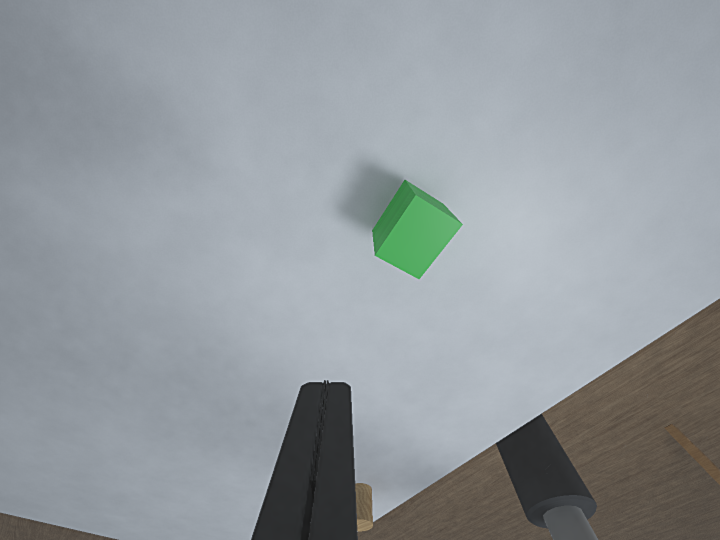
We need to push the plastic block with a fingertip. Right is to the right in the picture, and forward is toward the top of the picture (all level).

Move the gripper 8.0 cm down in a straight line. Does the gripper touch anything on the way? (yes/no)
no
